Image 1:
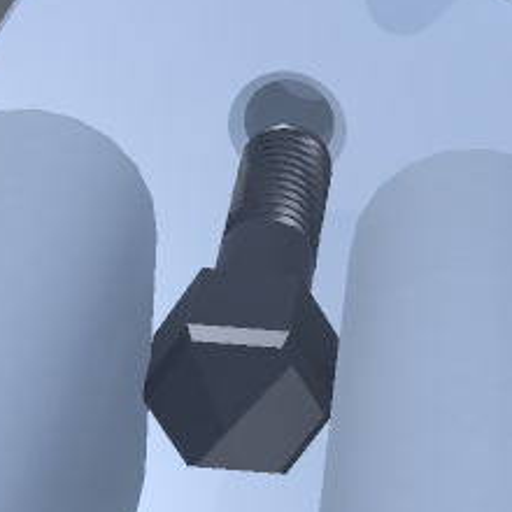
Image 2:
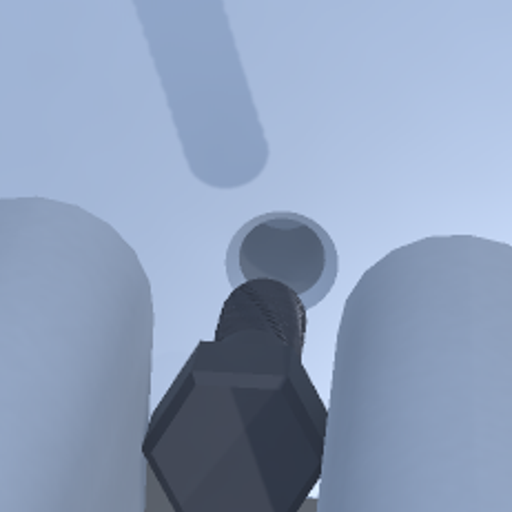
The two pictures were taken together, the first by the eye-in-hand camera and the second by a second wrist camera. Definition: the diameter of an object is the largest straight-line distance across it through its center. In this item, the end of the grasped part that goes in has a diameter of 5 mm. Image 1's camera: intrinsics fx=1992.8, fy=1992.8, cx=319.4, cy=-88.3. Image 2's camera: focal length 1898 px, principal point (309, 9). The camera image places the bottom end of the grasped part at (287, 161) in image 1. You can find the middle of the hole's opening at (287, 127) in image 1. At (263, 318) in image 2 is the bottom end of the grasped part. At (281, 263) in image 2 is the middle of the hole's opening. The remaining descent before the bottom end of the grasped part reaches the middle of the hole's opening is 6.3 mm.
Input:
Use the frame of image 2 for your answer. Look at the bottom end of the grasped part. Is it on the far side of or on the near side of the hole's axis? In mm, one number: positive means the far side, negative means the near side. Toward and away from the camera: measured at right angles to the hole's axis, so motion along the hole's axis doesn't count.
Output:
0.6

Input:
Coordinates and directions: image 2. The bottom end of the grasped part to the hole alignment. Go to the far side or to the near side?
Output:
near side

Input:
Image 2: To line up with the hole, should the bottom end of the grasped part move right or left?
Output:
right

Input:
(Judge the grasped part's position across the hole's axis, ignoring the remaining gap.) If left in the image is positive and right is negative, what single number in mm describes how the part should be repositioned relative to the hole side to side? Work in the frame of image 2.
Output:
-0.9 mm

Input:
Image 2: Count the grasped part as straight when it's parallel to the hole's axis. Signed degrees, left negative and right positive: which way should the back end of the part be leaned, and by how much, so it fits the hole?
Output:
+2.4°

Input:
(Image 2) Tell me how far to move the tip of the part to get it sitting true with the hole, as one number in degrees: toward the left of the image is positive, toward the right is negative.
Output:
2.4°

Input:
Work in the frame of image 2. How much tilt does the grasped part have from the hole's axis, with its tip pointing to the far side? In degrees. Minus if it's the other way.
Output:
8.1

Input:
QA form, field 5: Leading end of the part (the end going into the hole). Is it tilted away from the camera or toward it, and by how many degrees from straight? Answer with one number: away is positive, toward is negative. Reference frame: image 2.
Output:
8.1°

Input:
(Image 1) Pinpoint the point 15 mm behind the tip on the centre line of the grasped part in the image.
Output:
(253, 325)

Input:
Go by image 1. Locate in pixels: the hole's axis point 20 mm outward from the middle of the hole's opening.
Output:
(227, 282)

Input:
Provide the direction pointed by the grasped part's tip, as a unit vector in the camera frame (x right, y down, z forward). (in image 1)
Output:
[0.09, -0.40, 0.91]

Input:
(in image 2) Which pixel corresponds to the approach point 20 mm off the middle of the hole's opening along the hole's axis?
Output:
(274, 428)

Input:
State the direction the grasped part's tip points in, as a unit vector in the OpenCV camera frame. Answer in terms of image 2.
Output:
[0.04, -0.14, 0.99]

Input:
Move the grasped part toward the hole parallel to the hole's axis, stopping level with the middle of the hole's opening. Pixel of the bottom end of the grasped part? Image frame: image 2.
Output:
(266, 272)

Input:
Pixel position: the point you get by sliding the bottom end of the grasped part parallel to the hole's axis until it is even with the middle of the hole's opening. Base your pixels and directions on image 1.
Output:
(303, 118)

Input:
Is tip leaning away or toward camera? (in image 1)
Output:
toward

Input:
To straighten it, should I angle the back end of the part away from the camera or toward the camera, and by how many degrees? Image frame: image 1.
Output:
Toward the camera, 7.2 degrees
